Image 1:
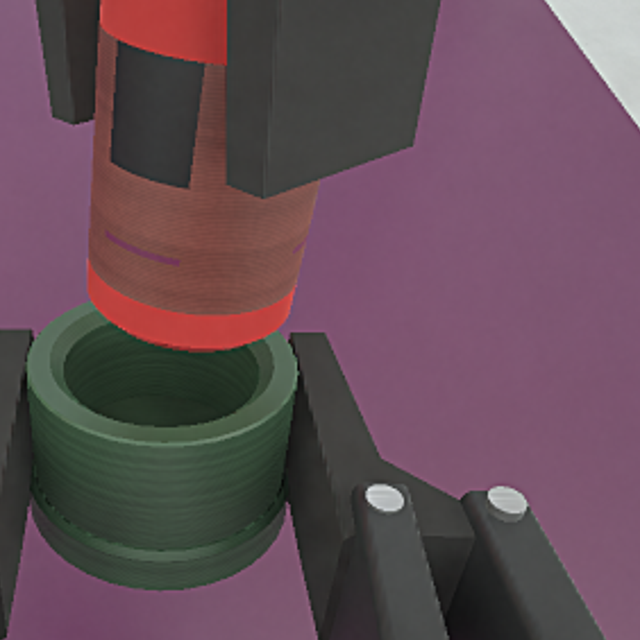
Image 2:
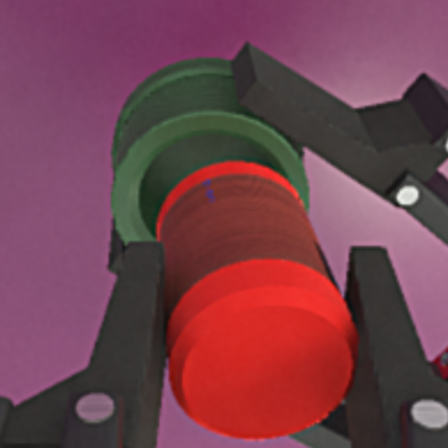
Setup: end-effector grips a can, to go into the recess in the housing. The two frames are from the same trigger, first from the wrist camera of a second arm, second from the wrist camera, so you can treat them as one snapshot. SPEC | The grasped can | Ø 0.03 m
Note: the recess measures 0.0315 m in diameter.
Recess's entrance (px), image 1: [161, 356]
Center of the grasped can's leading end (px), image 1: [187, 300]
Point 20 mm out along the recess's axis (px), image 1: [164, 242]
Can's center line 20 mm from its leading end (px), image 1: [204, 174]
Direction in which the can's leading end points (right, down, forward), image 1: [-0.07, 0.80, 0.59]
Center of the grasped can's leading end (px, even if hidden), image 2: [230, 225]
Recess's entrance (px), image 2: [210, 205]
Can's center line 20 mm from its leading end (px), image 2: [243, 277]
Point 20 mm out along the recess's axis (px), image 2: [213, 255]
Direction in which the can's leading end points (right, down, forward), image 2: [-0.12, -0.52, 0.85]
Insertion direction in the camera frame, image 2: [-0.05, -0.55, 0.83]
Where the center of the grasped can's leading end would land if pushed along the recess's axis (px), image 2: [228, 198]
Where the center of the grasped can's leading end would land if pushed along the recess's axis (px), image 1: [183, 363]

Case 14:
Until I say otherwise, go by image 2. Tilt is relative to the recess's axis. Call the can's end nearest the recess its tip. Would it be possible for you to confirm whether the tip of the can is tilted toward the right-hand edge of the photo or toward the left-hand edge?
It is tilted toward the left-hand edge.

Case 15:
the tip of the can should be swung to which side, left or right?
right

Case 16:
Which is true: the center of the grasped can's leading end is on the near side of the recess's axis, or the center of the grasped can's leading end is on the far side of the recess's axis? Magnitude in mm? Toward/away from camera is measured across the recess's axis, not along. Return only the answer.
1 mm to the near side

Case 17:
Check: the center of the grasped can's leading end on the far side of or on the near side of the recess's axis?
Near side

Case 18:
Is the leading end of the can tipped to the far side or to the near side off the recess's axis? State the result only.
Far side

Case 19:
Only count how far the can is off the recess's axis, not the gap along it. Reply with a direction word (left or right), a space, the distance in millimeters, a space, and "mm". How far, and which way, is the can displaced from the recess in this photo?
right 4 mm

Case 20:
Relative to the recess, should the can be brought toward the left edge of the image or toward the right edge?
It should be brought toward the left edge.
